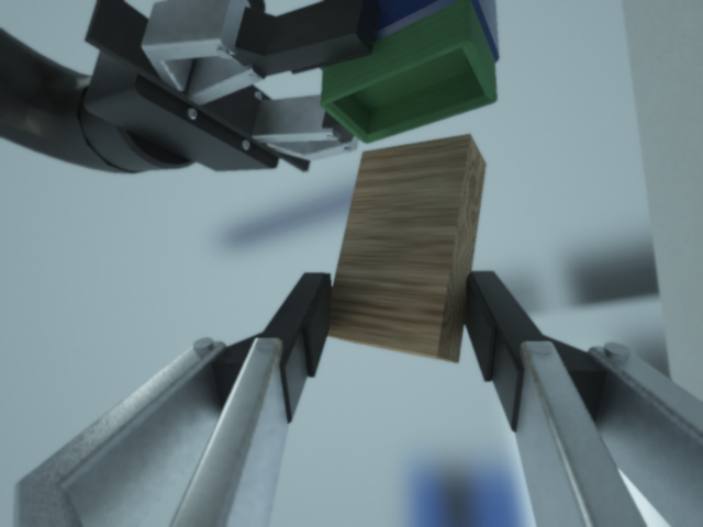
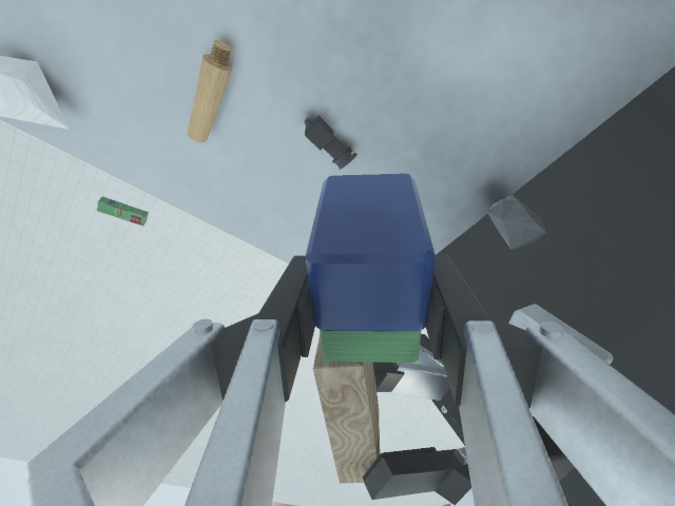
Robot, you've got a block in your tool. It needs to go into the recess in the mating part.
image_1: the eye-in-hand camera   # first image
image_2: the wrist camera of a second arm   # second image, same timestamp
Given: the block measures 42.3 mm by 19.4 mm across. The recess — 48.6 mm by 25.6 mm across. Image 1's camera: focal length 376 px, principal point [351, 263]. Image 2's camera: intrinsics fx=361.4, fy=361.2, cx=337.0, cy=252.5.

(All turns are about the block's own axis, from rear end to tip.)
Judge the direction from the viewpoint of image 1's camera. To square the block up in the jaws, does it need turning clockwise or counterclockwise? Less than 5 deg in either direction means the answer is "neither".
Clockwise

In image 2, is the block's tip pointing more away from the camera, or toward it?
Toward
